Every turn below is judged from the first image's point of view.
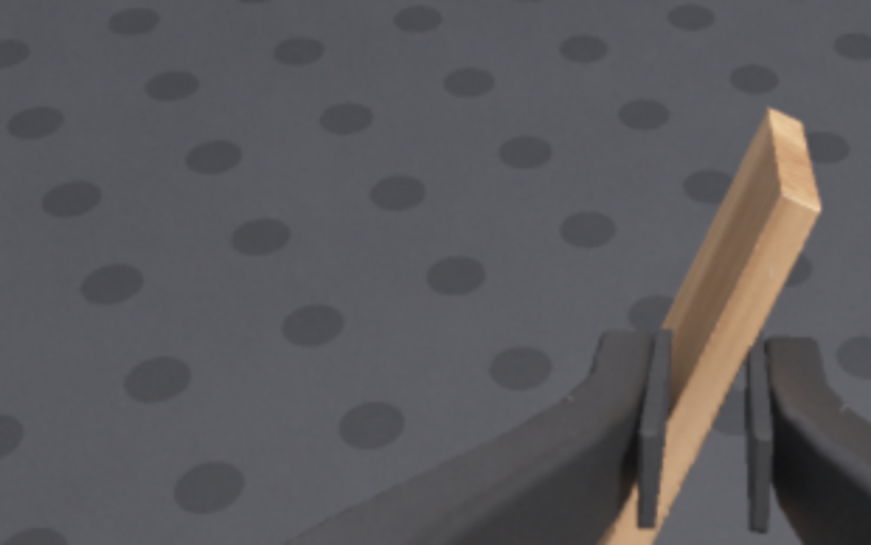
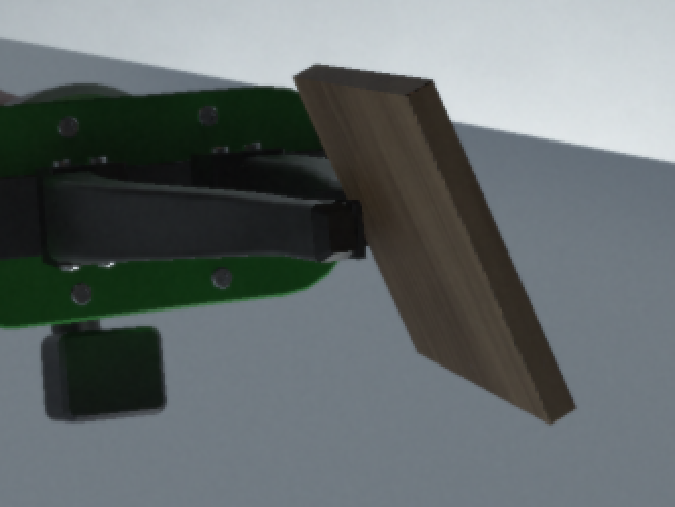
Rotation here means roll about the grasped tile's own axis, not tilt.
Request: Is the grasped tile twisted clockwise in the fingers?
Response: yes
